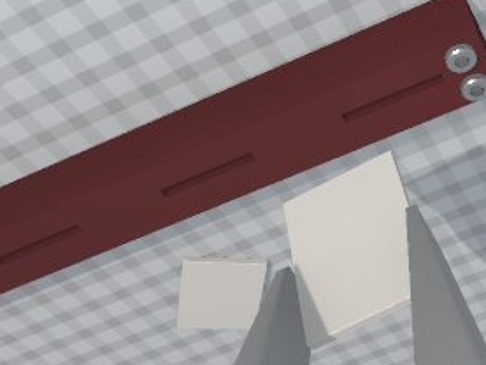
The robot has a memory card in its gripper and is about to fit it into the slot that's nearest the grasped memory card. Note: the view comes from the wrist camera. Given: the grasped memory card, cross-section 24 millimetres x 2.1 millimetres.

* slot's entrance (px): (393, 98)
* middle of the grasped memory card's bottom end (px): (338, 179)
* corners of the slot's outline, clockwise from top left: (340, 115), (441, 73), (446, 81), (346, 123)
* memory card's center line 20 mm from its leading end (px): (358, 260)
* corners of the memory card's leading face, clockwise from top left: (283, 202), (390, 149), (394, 155), (288, 208)
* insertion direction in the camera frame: [-0.10, -0.59, 0.80]
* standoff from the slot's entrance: 24.6 mm
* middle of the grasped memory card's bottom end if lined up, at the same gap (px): (409, 179)
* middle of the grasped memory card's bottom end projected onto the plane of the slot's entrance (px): (330, 97)

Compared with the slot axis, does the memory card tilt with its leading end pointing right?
no

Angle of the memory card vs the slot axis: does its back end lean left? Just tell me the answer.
no

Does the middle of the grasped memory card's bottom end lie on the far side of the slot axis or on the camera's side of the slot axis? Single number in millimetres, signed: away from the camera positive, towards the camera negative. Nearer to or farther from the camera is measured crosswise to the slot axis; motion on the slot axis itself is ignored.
-3.1

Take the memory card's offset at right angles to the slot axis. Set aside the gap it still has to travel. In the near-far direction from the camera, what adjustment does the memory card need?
Move it farther from the camera.

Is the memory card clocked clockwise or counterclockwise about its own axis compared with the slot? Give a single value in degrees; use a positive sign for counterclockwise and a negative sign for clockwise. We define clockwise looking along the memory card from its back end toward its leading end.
1.1
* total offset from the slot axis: 14.2 mm
